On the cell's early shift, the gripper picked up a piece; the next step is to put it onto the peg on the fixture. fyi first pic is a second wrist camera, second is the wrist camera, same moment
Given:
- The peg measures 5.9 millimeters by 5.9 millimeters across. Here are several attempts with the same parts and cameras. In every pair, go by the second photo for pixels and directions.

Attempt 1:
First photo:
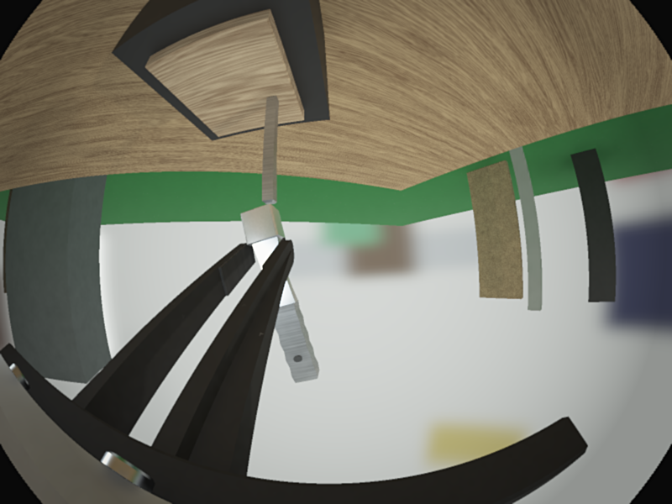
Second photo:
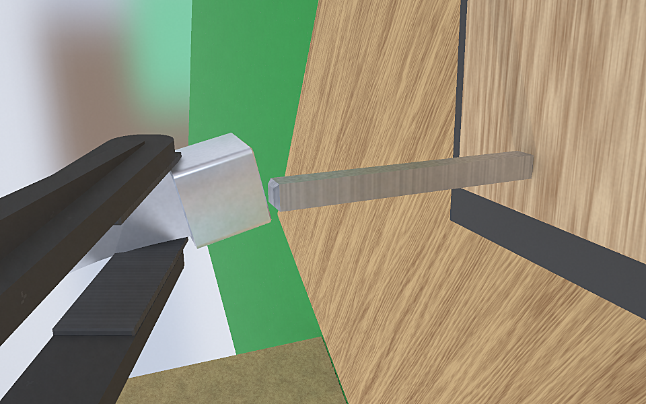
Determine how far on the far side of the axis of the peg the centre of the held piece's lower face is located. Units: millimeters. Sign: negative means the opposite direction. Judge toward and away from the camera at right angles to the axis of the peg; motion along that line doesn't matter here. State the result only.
-1.8

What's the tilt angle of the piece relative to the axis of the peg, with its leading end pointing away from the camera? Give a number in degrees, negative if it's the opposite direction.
-3
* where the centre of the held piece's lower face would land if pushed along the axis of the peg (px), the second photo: (270,173)

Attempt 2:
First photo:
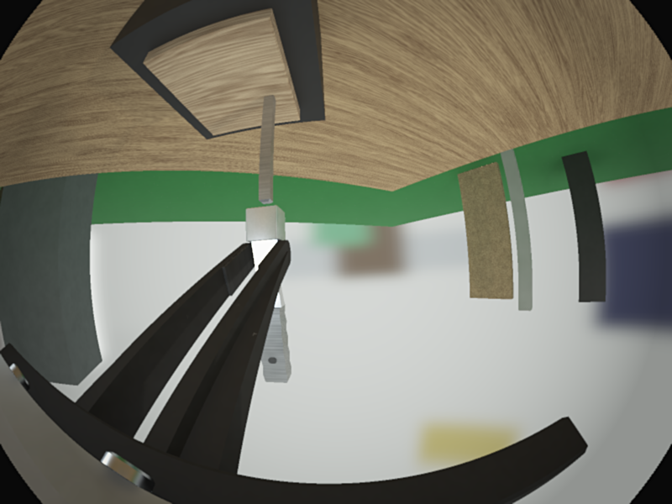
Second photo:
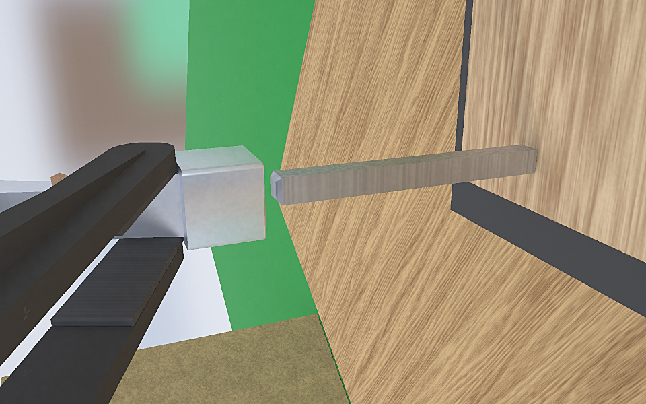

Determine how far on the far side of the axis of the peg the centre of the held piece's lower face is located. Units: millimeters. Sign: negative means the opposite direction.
0.0

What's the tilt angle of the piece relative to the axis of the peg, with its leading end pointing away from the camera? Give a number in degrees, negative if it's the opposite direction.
0
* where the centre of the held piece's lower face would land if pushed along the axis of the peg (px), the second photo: (273,188)

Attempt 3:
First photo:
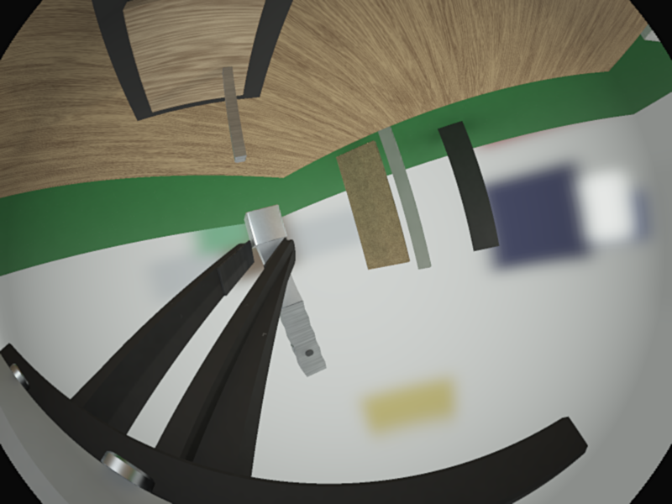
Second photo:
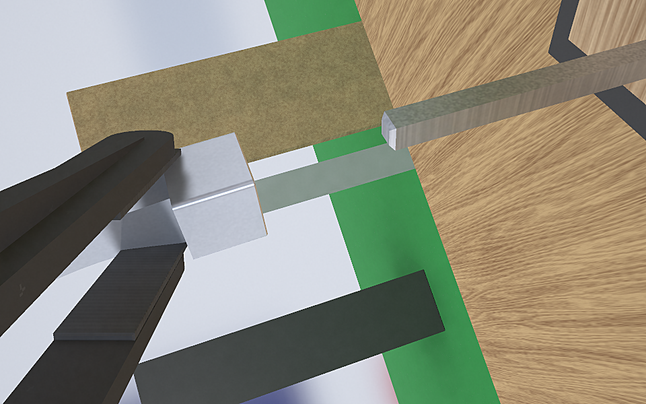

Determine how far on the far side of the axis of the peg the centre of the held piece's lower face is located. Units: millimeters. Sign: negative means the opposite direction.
2.8

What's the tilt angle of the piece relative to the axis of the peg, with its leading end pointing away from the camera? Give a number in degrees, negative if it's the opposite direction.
-1
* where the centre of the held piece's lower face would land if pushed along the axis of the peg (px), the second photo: (384,146)
